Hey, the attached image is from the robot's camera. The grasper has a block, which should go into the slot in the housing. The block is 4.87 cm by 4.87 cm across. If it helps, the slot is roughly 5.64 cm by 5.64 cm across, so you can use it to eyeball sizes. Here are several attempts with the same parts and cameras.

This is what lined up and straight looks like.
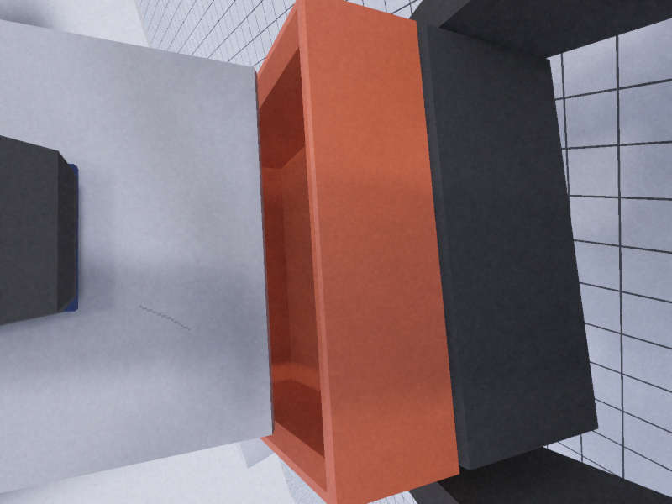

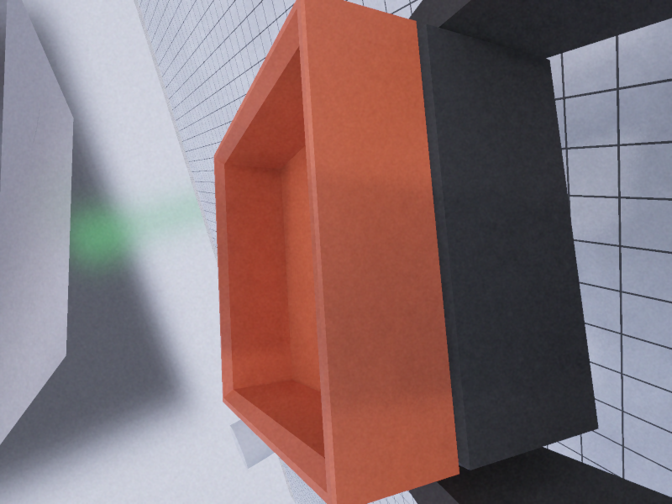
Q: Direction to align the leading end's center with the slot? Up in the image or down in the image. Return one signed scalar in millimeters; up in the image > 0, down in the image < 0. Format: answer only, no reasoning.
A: -5.9

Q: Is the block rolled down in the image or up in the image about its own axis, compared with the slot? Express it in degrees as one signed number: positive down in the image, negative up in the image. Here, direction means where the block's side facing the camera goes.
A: 6

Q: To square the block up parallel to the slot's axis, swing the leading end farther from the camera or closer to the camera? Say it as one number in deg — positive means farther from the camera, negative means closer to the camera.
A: 1

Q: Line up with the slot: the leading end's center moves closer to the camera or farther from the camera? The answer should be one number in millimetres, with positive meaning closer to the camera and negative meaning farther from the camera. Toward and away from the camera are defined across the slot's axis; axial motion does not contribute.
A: -2.7

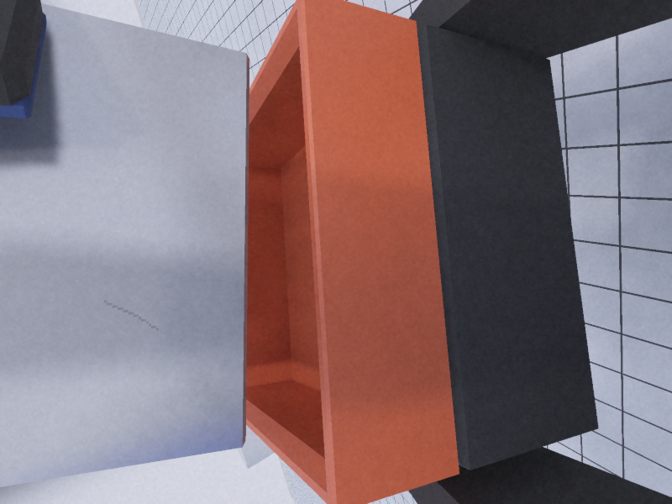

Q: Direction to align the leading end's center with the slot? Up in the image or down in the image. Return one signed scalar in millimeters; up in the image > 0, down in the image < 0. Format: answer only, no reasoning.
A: -0.6

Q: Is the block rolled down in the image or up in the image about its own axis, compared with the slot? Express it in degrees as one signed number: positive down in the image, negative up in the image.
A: 1

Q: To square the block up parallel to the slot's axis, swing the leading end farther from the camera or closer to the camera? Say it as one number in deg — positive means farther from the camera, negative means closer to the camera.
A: 1

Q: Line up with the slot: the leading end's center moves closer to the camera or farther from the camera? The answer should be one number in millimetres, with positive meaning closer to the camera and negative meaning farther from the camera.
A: -2.6

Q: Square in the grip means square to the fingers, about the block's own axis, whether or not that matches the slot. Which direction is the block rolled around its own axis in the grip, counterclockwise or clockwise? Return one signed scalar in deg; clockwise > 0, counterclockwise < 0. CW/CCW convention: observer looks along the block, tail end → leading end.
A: 29

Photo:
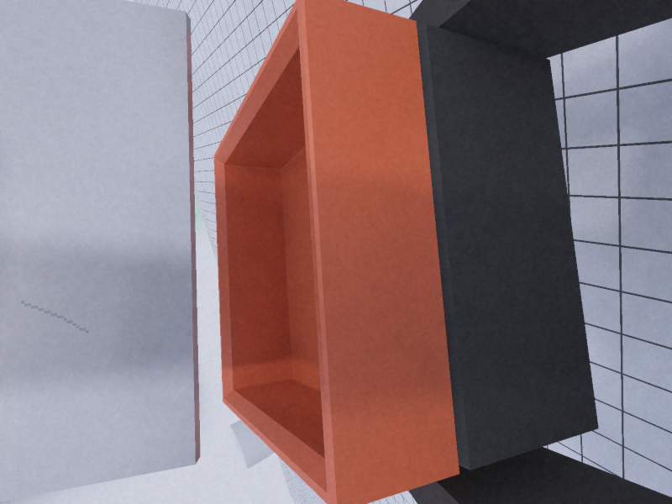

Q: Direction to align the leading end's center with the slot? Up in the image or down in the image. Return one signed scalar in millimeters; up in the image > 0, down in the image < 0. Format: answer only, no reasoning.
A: -1.7

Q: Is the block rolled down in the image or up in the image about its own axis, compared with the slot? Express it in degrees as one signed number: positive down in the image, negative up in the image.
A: 0

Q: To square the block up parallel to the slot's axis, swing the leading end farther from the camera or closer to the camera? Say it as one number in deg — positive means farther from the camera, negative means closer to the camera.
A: 5

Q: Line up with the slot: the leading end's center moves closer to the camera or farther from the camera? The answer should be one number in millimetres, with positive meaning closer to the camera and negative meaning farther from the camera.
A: -6.9

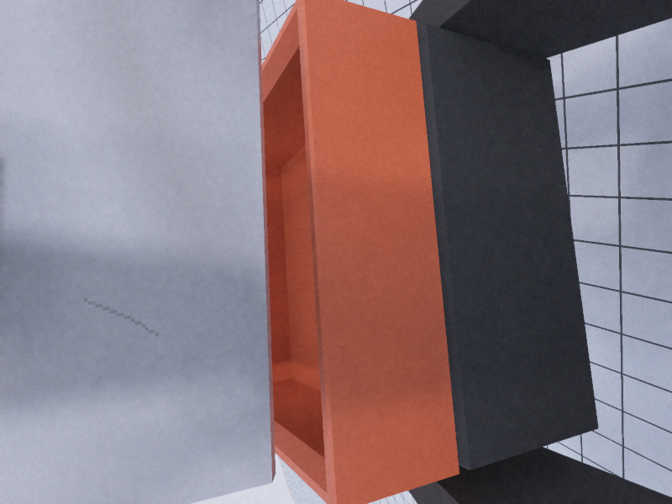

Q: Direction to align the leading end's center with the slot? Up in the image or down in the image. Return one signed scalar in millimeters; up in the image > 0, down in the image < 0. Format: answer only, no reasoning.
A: -1.9

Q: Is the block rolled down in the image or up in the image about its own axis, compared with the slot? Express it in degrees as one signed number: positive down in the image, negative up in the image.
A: 0

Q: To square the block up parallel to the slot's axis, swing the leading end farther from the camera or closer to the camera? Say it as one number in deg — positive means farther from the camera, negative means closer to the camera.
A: -1

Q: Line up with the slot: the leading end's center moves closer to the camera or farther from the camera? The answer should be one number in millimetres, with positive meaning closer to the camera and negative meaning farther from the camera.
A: -14.1

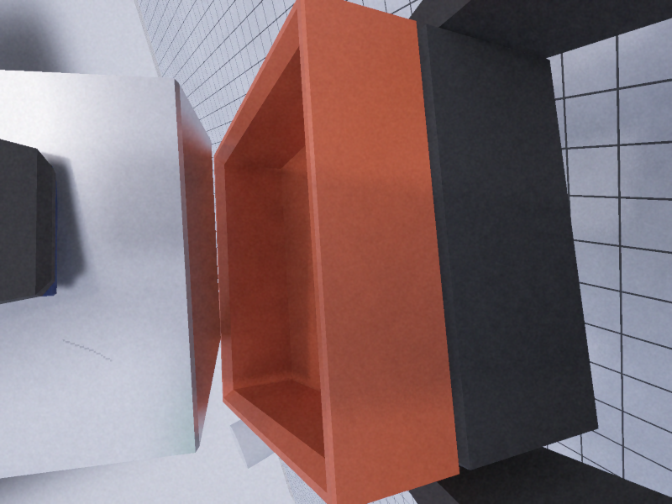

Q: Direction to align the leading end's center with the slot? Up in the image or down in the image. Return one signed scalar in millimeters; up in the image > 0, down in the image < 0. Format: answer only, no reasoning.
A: -1.6

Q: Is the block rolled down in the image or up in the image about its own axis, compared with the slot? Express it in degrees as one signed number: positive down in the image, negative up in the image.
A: 13

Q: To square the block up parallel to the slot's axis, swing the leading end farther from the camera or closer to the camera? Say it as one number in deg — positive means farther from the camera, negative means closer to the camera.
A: 14

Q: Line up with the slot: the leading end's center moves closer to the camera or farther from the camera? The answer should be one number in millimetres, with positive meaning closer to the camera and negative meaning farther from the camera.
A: 2.5

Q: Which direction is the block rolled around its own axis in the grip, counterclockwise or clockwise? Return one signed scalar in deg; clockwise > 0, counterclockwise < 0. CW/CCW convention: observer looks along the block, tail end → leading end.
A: 13

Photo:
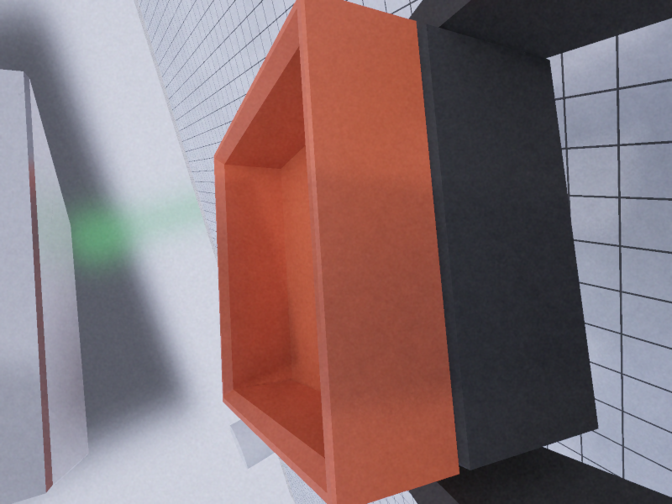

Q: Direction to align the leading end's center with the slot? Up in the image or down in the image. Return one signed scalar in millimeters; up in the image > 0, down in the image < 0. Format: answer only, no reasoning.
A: 6.1

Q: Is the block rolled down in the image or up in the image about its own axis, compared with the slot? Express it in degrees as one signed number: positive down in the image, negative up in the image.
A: -12

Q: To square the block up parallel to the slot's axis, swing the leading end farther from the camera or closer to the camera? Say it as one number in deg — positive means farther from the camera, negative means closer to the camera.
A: -2

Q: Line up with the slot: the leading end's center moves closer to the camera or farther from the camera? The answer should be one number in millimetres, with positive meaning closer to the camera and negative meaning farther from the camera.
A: 1.9

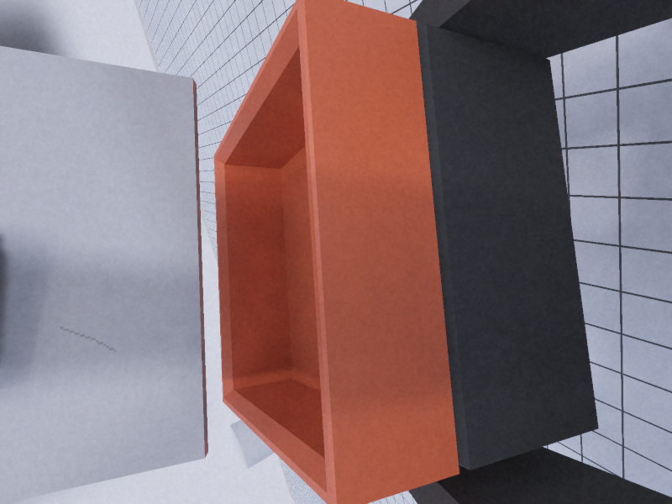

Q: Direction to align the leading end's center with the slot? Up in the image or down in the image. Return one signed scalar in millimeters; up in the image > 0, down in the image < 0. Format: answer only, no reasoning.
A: 2.0

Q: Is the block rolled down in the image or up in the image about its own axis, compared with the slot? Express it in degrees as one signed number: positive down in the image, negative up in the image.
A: 0

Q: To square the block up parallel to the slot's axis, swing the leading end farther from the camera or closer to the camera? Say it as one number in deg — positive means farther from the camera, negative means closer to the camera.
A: 0

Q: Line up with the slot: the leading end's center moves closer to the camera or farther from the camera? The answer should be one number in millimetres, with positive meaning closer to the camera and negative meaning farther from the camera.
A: 2.1
